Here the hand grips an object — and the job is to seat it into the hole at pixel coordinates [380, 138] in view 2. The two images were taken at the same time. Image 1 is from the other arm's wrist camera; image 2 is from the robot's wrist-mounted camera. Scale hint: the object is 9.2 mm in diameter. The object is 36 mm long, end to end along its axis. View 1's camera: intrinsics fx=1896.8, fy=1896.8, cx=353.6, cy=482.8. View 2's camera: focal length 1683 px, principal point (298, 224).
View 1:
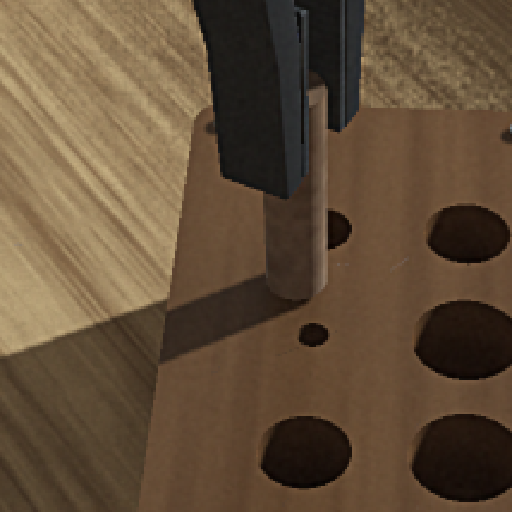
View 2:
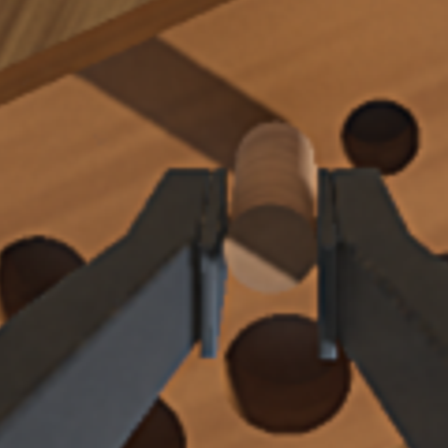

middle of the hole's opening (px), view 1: (320, 229)
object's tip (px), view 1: (296, 278)
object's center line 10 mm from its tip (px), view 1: (295, 229)
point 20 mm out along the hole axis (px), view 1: (319, 129)
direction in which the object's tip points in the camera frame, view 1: [-0.01, 0.64, 0.77]
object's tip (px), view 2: (275, 159)
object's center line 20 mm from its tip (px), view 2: (273, 204)
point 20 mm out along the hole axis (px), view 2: (386, 181)
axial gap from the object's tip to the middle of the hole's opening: 1.2 mm
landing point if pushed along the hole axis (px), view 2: (275, 157)
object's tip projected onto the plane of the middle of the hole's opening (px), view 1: (296, 284)

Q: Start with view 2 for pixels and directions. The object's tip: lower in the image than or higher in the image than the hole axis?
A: lower

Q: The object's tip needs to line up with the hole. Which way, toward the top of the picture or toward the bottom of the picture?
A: up

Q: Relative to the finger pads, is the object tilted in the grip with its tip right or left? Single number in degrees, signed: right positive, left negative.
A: 0
